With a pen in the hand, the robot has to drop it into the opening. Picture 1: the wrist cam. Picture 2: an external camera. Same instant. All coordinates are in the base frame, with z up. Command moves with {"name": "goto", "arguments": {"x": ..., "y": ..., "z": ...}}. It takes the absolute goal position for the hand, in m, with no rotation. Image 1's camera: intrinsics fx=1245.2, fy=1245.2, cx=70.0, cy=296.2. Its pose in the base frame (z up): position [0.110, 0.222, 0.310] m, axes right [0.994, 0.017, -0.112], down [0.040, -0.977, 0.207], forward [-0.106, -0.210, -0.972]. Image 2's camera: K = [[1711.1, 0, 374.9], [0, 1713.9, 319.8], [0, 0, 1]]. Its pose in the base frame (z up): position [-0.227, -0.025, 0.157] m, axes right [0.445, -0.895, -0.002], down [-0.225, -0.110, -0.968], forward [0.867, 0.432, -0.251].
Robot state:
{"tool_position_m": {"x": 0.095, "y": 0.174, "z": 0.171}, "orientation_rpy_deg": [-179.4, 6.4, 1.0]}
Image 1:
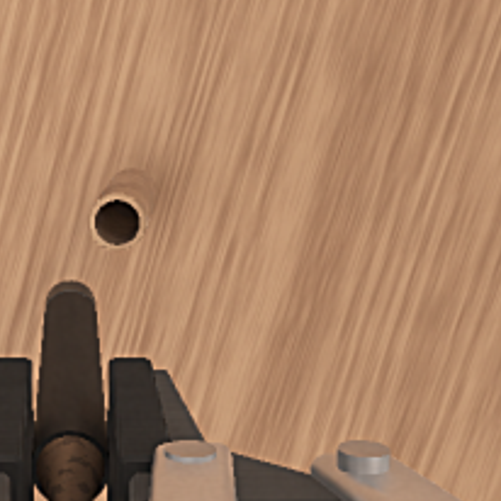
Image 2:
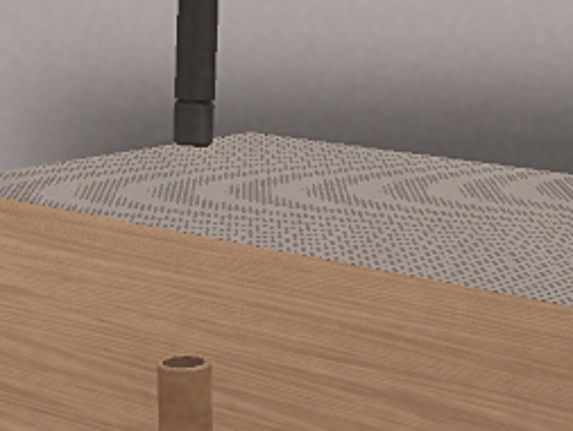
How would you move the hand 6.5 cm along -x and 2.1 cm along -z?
{"name": "goto", "arguments": {"x": 0.030, "y": 0.174, "z": 0.150}}
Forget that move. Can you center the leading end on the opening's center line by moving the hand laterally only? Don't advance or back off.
{"name": "goto", "arguments": {"x": 0.099, "y": 0.181, "z": 0.171}}
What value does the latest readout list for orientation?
[-179.4, 6.4, 1.0]
